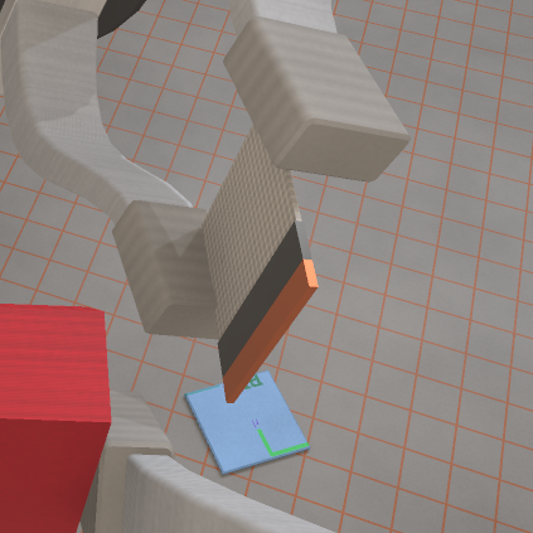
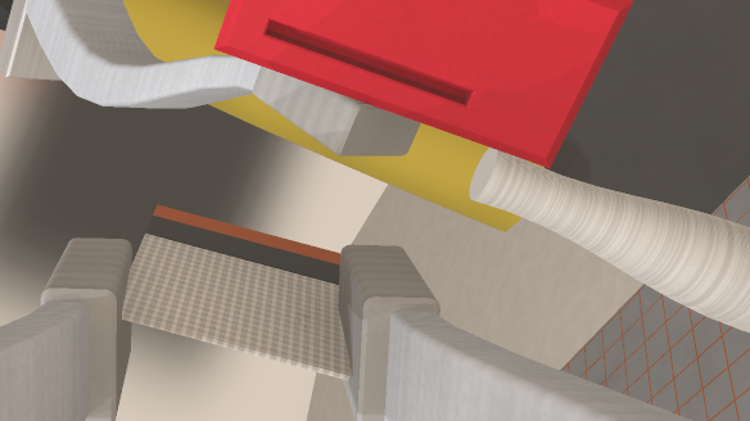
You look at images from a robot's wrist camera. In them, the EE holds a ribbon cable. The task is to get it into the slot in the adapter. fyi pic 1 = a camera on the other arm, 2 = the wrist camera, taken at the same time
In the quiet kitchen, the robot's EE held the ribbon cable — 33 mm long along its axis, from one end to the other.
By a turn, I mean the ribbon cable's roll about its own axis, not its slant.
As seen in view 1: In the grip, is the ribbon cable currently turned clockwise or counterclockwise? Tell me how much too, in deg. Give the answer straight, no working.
12° counterclockwise

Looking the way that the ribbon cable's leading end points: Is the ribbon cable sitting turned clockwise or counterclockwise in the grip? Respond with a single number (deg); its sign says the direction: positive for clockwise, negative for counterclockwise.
12
